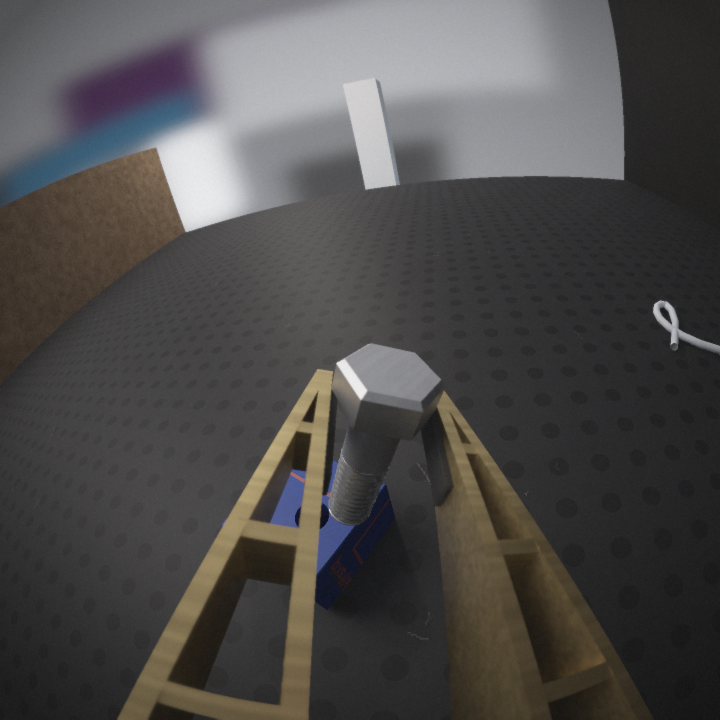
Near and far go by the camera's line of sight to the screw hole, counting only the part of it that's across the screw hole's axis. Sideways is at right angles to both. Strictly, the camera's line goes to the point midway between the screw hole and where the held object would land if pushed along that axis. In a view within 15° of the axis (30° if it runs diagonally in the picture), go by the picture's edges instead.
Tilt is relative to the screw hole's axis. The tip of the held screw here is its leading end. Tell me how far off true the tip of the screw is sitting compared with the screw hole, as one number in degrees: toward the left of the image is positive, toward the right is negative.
22°

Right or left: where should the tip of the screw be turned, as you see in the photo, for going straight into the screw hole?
right

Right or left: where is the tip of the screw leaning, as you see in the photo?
left

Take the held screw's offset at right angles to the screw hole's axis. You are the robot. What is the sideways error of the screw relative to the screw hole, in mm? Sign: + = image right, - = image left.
+11.4 mm

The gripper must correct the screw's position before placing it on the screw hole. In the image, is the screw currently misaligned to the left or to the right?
To the right

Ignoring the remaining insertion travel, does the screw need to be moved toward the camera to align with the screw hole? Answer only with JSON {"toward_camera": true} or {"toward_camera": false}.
{"toward_camera": false}
